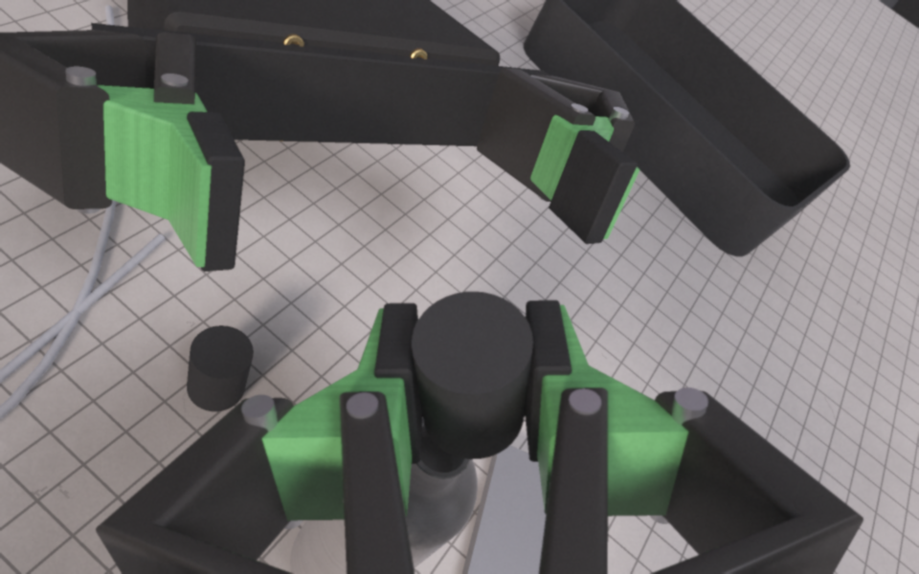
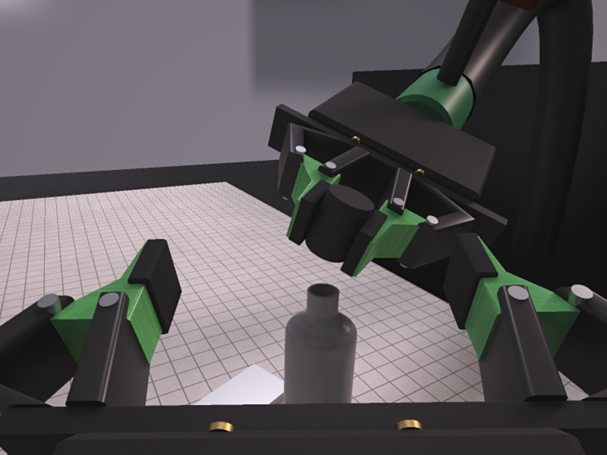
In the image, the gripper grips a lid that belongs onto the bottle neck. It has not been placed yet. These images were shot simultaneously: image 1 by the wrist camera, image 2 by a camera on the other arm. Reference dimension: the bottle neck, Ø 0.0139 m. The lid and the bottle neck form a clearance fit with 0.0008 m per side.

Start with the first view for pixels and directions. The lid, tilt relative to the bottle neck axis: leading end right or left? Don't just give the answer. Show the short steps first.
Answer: Leading end at (473, 411)
20 mm back along its center line: (472, 357)
If it were straight, that would be at (517, 361)
The difference has a component of 42.5 px left
At about 5.7 px/mm, that's 42.5 / 5.7 = 7.5 mm
Its rear end leans asin(7.5 / 20) = 22° that way, so its leading end points right
Final answer: right

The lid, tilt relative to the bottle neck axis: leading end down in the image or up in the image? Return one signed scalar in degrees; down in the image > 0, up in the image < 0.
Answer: 0

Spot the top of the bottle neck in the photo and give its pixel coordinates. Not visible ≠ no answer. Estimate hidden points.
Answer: (441, 446)

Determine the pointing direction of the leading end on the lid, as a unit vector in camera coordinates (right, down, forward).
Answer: [0.03, 0.60, 0.80]

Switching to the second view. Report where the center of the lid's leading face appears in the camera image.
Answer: (326, 248)

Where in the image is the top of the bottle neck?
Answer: (323, 290)

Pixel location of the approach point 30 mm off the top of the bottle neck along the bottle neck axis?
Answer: (326, 223)

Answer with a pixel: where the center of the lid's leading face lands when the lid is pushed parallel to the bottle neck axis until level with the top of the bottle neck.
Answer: (324, 289)

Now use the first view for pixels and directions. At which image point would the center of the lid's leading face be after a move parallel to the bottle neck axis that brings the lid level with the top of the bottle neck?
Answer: (440, 448)

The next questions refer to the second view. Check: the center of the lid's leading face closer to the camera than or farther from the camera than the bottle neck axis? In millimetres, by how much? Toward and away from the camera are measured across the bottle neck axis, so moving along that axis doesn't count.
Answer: farther, 0.5 mm
